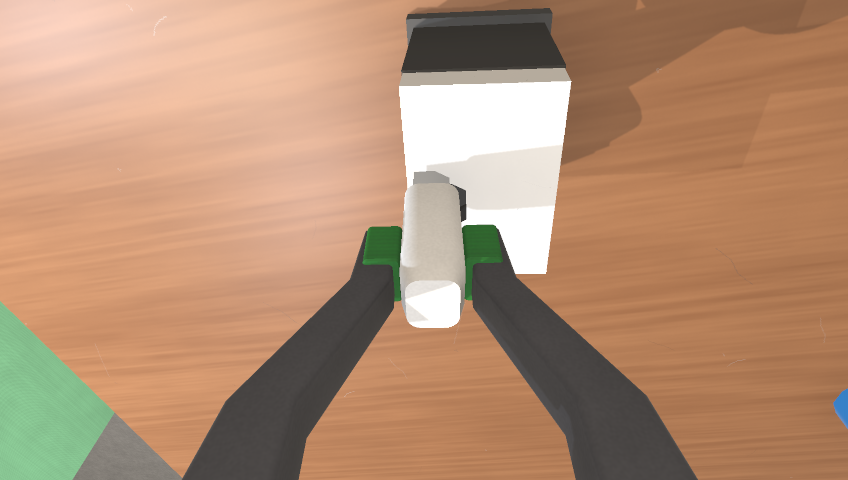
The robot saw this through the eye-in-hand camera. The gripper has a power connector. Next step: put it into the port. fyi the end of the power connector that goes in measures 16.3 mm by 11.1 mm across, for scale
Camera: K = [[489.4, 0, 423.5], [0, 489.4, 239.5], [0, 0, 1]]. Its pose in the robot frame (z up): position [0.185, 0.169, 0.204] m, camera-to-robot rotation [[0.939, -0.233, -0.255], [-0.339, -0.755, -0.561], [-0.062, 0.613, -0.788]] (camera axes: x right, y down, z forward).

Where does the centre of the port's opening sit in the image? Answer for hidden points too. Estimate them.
(449, 205)
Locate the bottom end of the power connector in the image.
(431, 193)
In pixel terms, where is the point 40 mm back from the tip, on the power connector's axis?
(432, 277)
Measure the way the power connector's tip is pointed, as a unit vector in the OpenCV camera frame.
[0.01, -0.61, 0.79]
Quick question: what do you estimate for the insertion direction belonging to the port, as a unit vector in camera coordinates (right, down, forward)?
[0.06, -0.61, 0.79]
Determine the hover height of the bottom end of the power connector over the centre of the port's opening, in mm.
2.5 mm
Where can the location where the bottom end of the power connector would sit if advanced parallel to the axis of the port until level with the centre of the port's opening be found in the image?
(432, 188)
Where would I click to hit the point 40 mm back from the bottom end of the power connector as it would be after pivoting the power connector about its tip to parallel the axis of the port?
(424, 277)
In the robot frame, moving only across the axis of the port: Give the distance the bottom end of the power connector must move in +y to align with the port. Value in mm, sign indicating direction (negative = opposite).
-7.8
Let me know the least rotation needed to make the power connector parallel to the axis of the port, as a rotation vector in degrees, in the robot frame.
[-1, -3, 0]
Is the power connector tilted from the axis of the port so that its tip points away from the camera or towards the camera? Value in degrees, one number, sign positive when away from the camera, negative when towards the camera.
0
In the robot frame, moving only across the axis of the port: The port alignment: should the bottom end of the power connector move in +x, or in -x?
+x
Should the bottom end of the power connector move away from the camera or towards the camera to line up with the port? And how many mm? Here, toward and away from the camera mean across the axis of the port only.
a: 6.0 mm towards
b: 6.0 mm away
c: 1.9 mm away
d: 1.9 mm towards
b
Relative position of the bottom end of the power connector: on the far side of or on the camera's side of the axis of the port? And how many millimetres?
Camera's side, 6.0 mm
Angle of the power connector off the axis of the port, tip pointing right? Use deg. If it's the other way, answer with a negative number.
-3
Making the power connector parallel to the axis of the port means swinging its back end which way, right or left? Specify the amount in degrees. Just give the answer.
Left, 3 degrees
